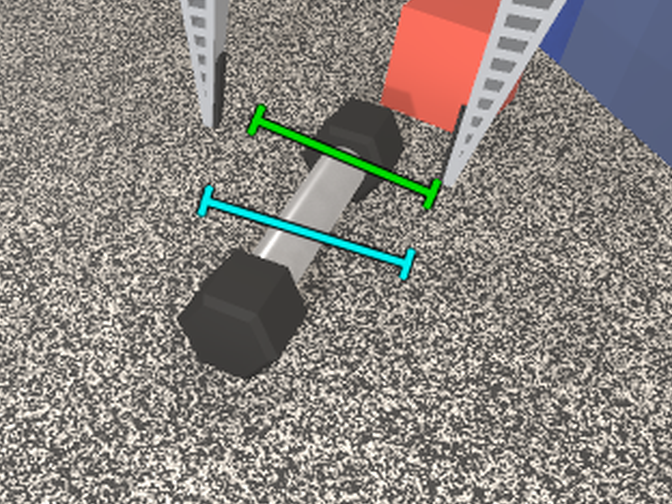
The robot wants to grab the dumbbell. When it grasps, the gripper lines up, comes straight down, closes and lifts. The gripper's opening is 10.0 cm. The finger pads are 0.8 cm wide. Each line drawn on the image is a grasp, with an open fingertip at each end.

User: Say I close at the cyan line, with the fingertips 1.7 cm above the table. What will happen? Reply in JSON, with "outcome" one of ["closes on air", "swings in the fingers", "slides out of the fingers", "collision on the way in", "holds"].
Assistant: {"outcome": "holds"}
